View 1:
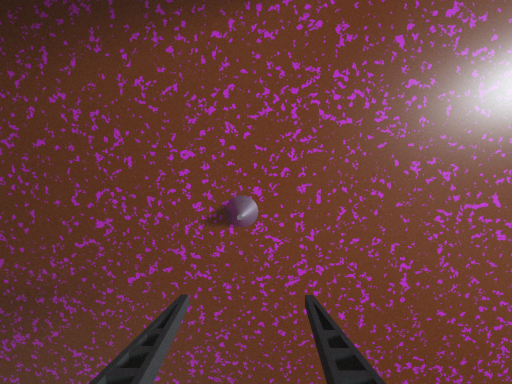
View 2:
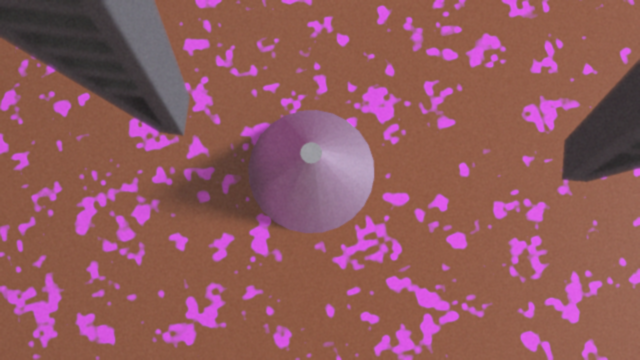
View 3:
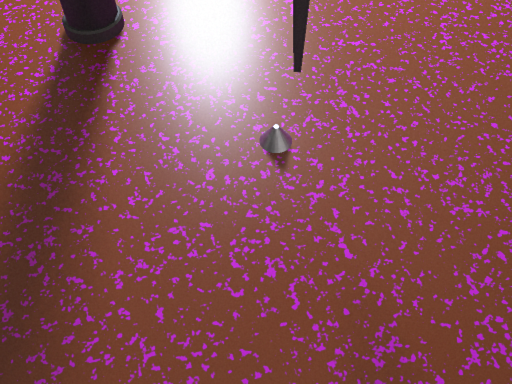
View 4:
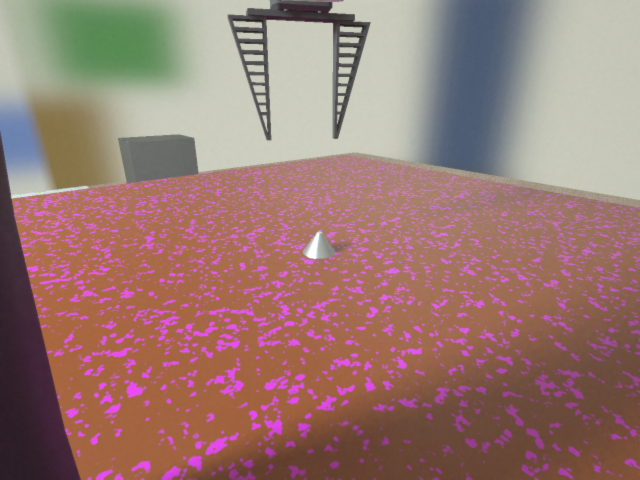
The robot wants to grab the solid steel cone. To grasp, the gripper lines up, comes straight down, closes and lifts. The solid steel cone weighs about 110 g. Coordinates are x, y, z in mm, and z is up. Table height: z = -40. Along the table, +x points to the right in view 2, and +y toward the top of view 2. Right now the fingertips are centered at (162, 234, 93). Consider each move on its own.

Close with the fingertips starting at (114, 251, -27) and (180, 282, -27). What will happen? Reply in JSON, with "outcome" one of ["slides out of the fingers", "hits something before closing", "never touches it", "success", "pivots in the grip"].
{"outcome": "slides out of the fingers"}

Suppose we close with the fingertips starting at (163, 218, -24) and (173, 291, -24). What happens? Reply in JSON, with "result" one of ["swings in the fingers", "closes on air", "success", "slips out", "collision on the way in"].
{"result": "closes on air"}

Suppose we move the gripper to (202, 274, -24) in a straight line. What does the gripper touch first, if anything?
Nothing

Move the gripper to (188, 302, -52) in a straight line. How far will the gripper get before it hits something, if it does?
About 149 mm
